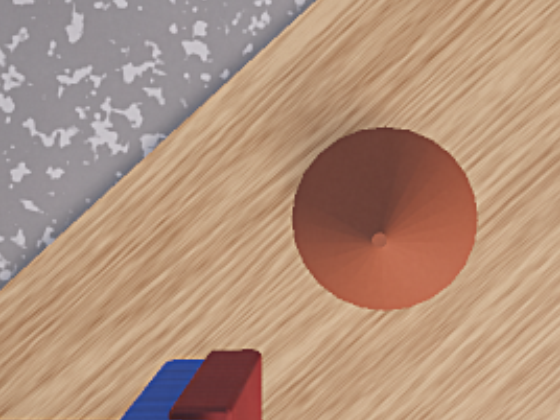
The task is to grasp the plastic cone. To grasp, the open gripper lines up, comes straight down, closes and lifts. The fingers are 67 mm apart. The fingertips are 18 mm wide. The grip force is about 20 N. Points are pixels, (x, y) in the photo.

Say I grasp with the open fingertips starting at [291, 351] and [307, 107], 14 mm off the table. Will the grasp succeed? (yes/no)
no
